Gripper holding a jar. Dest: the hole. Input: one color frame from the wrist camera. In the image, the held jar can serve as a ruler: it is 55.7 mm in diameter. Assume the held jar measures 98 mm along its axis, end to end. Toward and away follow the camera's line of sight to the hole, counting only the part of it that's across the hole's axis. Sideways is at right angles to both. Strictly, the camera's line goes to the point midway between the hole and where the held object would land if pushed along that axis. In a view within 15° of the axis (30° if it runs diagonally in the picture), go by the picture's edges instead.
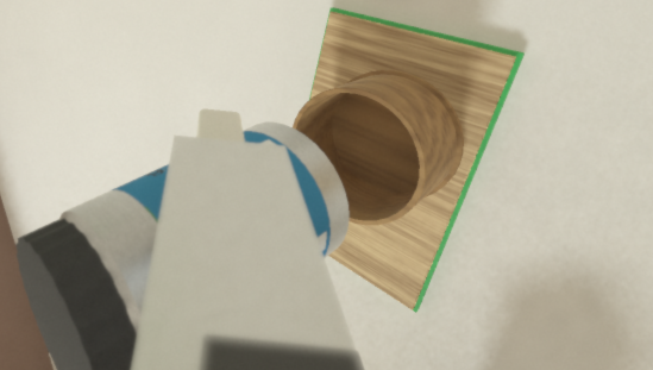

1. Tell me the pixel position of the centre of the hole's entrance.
(349, 157)

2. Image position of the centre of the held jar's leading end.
(288, 187)

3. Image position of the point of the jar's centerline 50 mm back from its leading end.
(191, 246)

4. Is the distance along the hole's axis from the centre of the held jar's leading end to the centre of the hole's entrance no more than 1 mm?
No

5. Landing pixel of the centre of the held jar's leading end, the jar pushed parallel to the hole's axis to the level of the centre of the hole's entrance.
(339, 159)

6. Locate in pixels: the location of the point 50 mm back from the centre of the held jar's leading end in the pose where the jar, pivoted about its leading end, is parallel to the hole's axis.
(199, 237)

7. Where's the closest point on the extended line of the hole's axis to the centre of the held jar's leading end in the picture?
(300, 185)

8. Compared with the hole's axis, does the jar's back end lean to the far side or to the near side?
Far side

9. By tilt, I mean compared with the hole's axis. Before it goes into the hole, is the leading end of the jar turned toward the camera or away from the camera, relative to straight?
toward

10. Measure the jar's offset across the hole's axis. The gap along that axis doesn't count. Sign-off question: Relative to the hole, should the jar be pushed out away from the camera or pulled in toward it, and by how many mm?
In toward the camera, 5.3 mm

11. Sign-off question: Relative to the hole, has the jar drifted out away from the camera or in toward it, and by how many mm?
Out away from the camera, 5.3 mm
